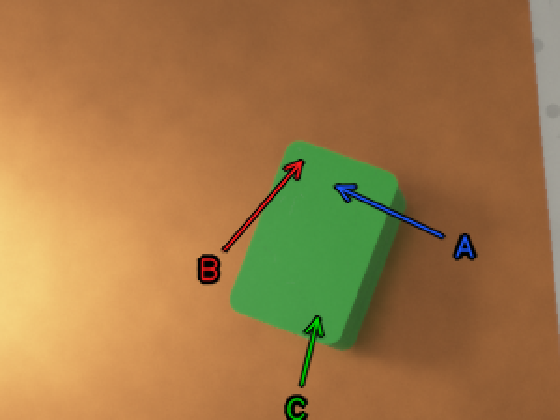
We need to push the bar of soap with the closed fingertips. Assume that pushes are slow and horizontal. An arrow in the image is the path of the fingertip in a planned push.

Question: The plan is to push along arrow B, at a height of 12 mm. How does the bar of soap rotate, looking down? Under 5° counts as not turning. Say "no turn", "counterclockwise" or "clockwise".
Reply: clockwise
